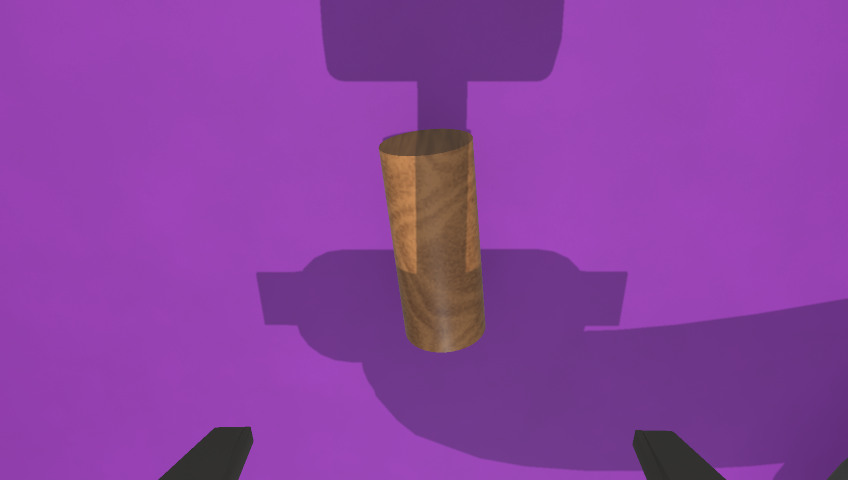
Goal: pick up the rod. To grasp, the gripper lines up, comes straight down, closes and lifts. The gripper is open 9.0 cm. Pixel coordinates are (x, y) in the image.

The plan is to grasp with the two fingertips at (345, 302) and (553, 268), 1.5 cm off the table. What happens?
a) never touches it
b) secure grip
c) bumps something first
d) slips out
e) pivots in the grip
b
